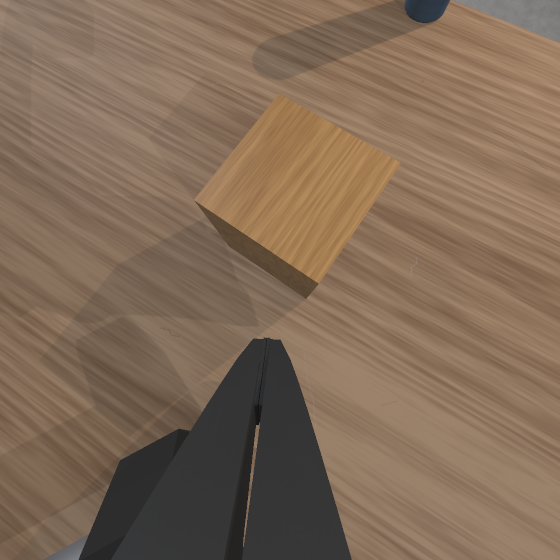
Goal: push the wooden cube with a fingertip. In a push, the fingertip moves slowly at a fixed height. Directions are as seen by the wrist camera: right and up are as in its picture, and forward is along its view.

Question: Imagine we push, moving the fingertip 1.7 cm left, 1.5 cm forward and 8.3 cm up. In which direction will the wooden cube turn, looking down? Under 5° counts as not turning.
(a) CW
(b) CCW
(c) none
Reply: a
